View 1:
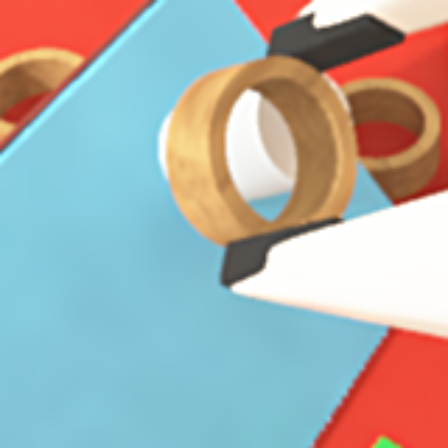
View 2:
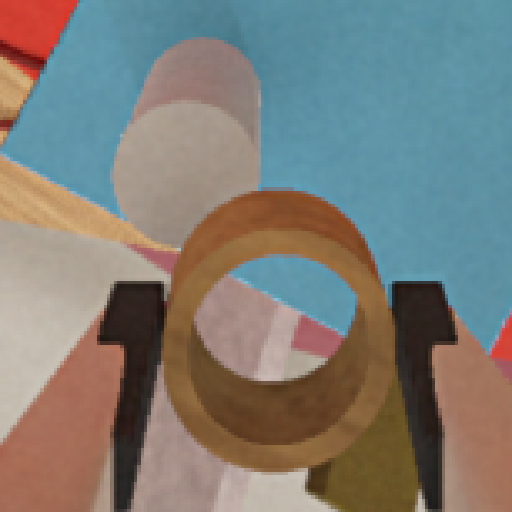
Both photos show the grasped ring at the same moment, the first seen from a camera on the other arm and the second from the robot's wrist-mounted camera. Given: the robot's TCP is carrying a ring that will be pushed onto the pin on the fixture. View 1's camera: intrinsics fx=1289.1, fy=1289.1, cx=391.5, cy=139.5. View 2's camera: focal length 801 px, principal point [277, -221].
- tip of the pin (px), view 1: [306, 124]
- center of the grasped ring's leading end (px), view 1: [241, 158]
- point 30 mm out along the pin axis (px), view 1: [419, 91]
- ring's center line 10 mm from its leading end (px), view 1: [278, 152]
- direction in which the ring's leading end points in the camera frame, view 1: [-0.69, 0.12, 0.71]
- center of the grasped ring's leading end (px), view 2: [274, 296]
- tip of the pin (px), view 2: [185, 174]
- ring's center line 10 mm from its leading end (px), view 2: [278, 339]
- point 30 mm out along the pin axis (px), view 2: [159, 299]
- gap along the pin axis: 0.52 cm
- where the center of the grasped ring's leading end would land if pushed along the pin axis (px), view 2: [274, 274]
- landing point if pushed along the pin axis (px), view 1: [223, 163]

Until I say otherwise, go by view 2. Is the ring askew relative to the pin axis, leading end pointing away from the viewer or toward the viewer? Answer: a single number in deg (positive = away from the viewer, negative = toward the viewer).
3

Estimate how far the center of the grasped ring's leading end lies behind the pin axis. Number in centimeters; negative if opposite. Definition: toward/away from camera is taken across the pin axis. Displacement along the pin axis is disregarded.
1.41

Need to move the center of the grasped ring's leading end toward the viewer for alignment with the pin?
yes

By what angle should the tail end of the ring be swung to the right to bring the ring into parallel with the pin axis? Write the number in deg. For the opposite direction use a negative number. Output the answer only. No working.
-2
